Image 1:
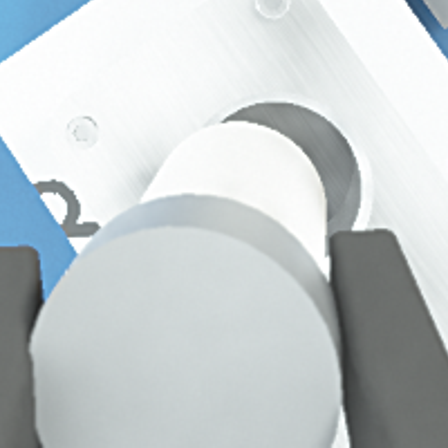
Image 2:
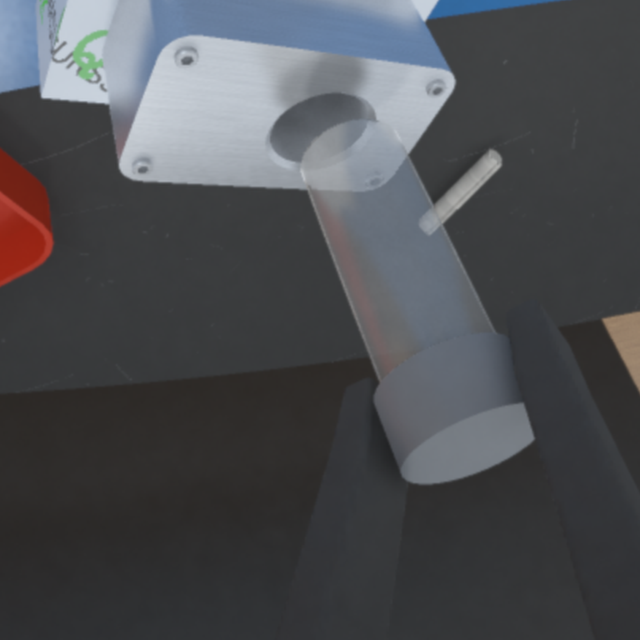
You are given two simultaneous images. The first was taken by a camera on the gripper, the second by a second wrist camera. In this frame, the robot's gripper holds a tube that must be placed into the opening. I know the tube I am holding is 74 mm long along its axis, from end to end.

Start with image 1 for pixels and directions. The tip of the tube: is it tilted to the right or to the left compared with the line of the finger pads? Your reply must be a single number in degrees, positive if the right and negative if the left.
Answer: 7

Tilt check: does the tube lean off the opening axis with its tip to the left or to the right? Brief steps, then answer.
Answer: Tip at (239,206)
50 mm back along its center line: (205,310)
If it were straight, that would be at (225,267)
The difference has a component of 20.5 px to the left
At about 9.71 px/mm, that's 20.5 / 9.71 = 2.1 mm
Its rear end leans asin(2.1 / 50) = 2° that way, so its tip points to the right
Answer: right

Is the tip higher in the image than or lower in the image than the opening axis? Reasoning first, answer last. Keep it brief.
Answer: Tip at (239,206), opening at (276,187)
Gap along the axis ≈ 10.8 mm
Pushed straight in, it lands at (242,197)
Its miss has a component of 10.2 px toward the bottom of the picture
Scale that way ≈ 7.15 px/mm
Offset = 10.2 / 7.15 = 1.4 mm
Answer: lower

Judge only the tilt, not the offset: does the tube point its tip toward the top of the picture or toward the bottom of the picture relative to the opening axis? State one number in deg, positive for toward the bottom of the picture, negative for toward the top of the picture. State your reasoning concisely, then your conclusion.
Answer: Tip at (239,206)
50 mm back along its center line: (205,310)
If it were straight, that would be at (225,267)
The difference has a component of 43.1 px toward the bottom of the picture
At about 9.89 px/mm, that's 43.1 / 9.89 = 4.4 mm
Its rear end leans asin(4.4 / 50) = 5° that way, so its tip points toward the top of the picture
Answer: -5

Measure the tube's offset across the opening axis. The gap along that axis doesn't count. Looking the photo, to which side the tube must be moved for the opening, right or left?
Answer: Right

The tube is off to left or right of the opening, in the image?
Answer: Left

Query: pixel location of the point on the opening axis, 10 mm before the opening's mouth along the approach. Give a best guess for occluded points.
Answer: (276,195)

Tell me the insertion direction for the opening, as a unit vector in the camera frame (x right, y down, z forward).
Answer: [0.14, 0.10, 0.98]

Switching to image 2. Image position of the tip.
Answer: (350,154)

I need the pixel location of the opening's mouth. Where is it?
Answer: (321,133)

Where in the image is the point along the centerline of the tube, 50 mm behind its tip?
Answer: (429,338)

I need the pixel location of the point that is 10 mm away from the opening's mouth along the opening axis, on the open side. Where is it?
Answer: (333,166)

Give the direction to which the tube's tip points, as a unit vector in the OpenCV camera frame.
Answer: [-0.32, -0.67, 0.67]

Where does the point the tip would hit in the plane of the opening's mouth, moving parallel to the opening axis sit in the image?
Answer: (336,119)

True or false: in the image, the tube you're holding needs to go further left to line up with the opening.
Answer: True

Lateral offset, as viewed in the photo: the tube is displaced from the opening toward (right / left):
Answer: Right

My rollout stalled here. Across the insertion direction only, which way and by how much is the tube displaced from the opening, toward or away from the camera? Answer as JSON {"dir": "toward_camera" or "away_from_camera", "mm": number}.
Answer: {"dir": "toward_camera", "mm": 2.8}
